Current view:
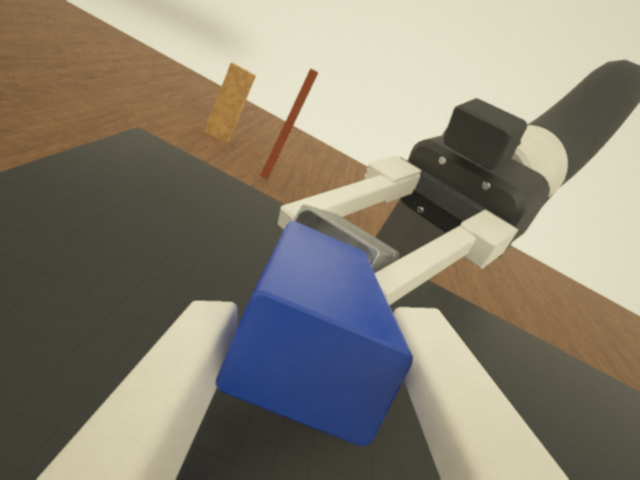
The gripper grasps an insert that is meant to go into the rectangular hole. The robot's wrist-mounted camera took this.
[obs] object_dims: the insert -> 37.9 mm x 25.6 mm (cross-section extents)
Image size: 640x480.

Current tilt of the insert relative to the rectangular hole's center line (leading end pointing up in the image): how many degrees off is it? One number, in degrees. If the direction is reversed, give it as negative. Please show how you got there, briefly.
Leading end at (317, 261)
50 mm back along its center line: (316, 299)
If it were straight, that would be at (256, 260)
The difference has a component of 36.4 px down in the image
At about 3.01 px/mm, that's 36.4 / 3.01 = 12.1 mm
Its rear end leans asin(12.1 / 50) = 14° that way, so its leading end points up in the image
Answer: +14
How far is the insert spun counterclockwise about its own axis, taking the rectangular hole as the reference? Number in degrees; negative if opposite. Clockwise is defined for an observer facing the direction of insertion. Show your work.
Across its leading end, its midline runs from (279, 245) to (354, 277)
Matched to the rectangular hole, that would run from (281, 242) to (352, 280)
So it's rolled about 5° counterclockwise
Answer: +5
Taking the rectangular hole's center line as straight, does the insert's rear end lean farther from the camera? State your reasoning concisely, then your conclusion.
Leading end at (317, 261)
50 mm back along its center line: (316, 299)
If it were straight, that would be at (256, 260)
The difference has a component of 52.6 px closer to the camera
At about 2.65 px/mm, that's 52.6 / 2.65 = 19.8 mm
Its rear end leans asin(19.8 / 50) = 23° that way, so its leading end points farther from the camera
Answer: no
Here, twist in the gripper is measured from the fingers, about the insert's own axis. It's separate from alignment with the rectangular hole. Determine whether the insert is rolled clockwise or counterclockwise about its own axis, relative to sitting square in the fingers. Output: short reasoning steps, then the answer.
Across its leading end, its midline runs from (279, 245) to (354, 277)
Square in the fingers, that would run from (276, 260) to (357, 262)
So it's rolled about 22° clockwise
Answer: clockwise
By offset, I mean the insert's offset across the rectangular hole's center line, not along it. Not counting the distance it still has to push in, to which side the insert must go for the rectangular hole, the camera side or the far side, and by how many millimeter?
To the far side, 2.4 mm.
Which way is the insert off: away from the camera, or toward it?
toward
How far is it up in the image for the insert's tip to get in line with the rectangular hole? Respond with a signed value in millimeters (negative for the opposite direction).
+2.4
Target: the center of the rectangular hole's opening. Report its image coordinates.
(322, 256)
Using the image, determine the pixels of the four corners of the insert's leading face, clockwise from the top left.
(290, 220), (365, 253), (343, 300), (269, 269)
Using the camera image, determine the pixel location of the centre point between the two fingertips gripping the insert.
(315, 324)
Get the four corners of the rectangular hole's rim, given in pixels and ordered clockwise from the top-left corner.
(303, 206), (376, 252), (342, 309), (273, 260)
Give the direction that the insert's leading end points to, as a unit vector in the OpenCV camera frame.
[0.00, -0.20, 0.98]
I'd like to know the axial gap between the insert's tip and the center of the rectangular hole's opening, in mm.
11.1 mm
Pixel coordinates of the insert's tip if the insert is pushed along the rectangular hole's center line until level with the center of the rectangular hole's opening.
(326, 261)
